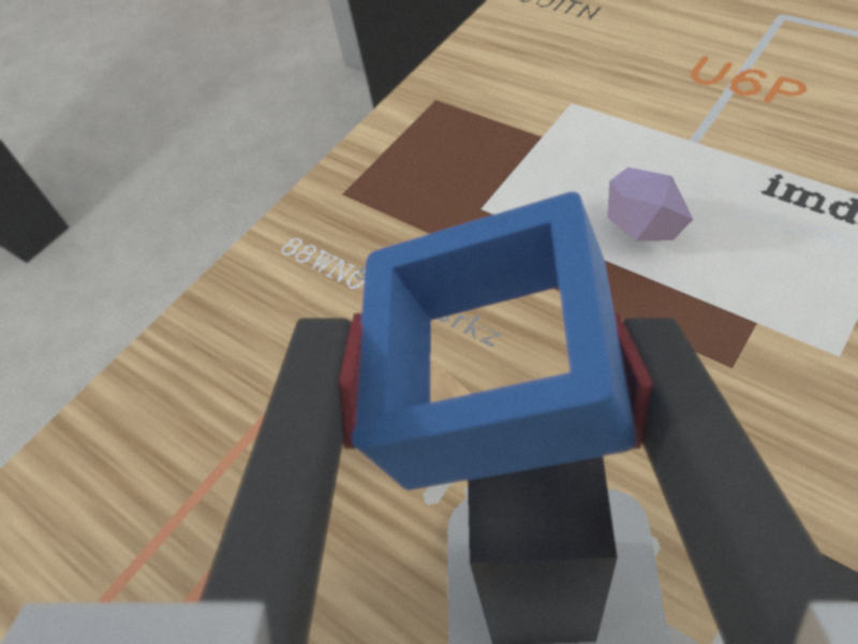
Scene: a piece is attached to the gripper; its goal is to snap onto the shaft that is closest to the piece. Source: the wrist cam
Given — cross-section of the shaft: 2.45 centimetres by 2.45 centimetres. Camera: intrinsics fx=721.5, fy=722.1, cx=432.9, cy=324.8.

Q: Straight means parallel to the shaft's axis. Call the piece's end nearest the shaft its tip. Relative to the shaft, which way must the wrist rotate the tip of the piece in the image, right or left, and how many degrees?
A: Left, 16 degrees

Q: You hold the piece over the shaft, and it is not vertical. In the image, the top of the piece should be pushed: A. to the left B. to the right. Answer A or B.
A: B

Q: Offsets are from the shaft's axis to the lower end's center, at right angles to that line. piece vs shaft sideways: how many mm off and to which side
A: 3.8 mm, left

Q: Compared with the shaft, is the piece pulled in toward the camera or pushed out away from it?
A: Pushed out

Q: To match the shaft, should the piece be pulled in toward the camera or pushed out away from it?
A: Pulled in

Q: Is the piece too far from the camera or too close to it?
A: Too far from the camera, by 8.2 mm.
